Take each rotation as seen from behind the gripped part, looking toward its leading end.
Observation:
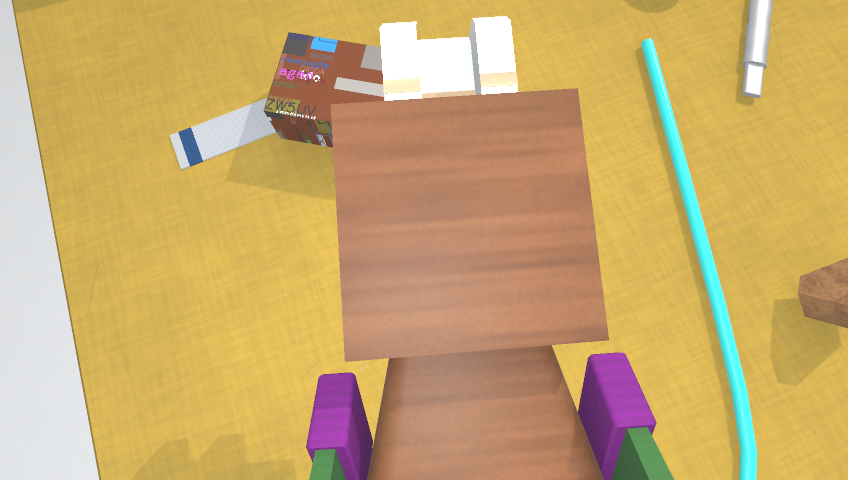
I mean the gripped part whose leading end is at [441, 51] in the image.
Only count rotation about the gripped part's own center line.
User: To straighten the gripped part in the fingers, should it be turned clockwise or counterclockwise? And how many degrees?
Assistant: Counterclockwise, 3°
